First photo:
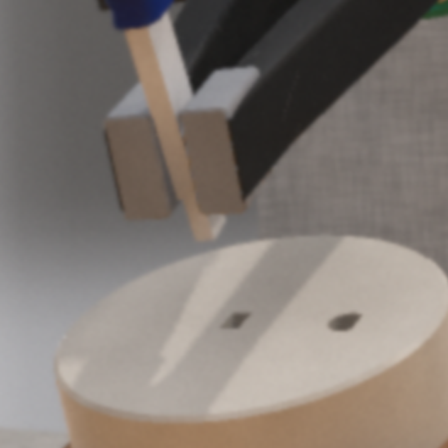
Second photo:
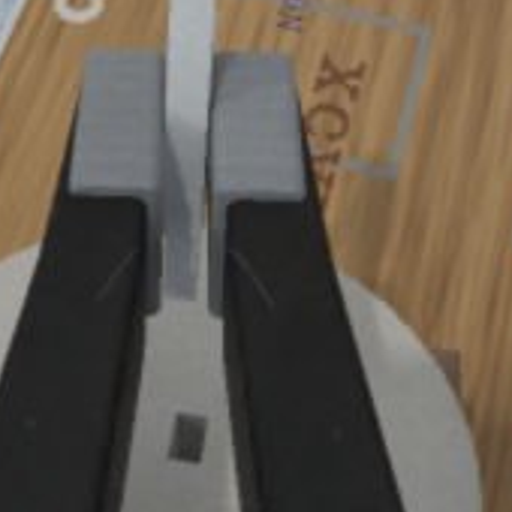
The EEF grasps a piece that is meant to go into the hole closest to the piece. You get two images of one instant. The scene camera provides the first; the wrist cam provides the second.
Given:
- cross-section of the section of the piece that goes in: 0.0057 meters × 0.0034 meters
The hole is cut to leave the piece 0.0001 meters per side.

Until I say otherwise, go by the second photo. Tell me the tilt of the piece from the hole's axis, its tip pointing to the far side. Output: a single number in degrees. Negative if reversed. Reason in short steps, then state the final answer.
If it were straight, the piece would be seen about 41° from end-on
It's seen about 51° from end-on
Its back end leans 51 - 41 = 10° to the far side, so its tip points to the near side
=> -10

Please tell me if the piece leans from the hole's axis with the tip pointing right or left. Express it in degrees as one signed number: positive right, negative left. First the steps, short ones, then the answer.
Tip at (181, 282)
30 mm back along its center line: (192, 29)
If it were straight, that would be at (185, 59)
The difference has a component of 7.3 px right
At about 10.72 px/mm, that's 7.3 / 10.72 = 0.7 mm
Its back end leans asin(0.7 / 30) = 1° that way, so its tip points left
=> -1

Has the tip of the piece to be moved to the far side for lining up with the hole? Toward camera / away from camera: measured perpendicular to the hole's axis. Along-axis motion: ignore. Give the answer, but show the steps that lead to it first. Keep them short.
The second photo: tip at (181, 282), hole at (188, 437)
The first photo: tip at (211, 230), hole at (235, 320)
Let g be the gap along the axis, d the offset away from the second photo's camera, and s the offset to the right in the second photo
s ≈ -1.0 mm
In the second photo it looks 15.2 mm out along the axis: 0.57 g + 0.82 d = 15.2
In the first photo it looks 15.1 mm out along the axis: 0.91 g - 0.38 d + 0.15 s = 15.1
Solving: g = 19.0 mm, d = 5.3 mm
=> No

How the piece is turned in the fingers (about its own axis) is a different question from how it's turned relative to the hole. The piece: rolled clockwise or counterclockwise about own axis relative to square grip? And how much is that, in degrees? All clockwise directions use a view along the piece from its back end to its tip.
4 degrees clockwise

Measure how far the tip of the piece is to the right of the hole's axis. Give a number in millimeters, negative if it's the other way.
-1.0
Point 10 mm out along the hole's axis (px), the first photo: (224, 266)
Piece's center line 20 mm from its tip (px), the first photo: (178, 127)
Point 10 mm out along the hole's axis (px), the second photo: (189, 379)
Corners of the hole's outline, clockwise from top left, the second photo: (176, 412), (208, 417), (200, 464), (167, 458)
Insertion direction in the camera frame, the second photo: [0.01, 0.82, 0.57]
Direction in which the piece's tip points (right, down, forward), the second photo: [-0.02, 0.91, 0.42]
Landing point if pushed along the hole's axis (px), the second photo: (179, 395)
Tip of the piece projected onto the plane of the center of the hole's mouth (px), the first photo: (232, 334)
